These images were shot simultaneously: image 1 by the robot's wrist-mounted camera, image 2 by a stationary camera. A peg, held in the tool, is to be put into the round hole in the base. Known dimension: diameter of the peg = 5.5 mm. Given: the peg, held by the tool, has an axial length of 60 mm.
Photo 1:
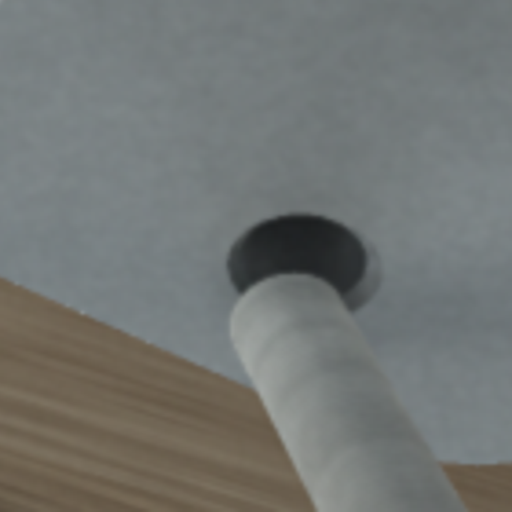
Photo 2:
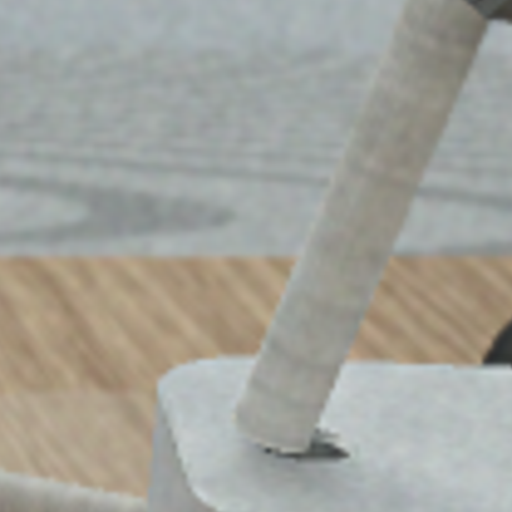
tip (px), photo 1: (287, 321)
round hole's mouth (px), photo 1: (304, 268)
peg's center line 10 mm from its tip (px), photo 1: (369, 472)
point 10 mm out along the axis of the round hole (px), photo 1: (328, 442)
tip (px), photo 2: (269, 431)
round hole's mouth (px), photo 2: (306, 444)
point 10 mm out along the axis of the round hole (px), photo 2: (321, 300)
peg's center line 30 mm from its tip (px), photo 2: (442, 23)
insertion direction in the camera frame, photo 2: [-0.06, 0.93, 0.37]
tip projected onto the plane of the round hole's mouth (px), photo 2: (268, 445)
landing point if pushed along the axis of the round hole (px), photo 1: (285, 306)

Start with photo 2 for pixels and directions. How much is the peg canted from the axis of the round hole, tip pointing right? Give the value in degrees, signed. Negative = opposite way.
-16

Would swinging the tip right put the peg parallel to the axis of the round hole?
yes

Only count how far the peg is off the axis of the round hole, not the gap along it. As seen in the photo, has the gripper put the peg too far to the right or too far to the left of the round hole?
It has put it too far to the left.

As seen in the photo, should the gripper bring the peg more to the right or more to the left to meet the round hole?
It should bring it more to the right.

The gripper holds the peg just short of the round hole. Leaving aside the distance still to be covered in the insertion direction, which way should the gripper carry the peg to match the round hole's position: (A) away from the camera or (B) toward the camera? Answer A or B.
A

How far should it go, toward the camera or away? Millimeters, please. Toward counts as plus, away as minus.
-1.0 mm

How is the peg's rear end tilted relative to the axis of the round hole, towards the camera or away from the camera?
towards

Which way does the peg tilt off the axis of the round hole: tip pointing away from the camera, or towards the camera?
away

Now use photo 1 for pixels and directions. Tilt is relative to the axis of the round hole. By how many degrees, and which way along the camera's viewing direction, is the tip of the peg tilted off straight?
7° away from the camera

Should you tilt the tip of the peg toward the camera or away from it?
toward
